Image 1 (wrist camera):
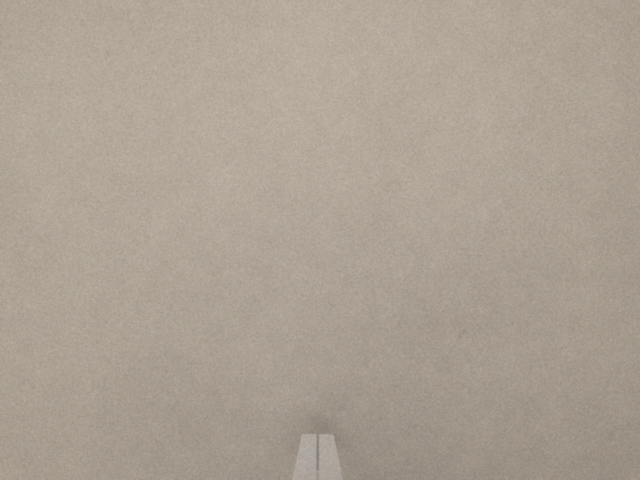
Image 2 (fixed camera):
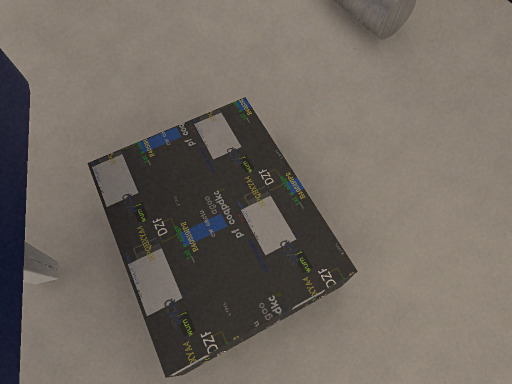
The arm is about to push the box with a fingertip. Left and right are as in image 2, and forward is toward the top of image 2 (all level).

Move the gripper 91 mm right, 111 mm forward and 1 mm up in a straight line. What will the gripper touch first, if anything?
The box
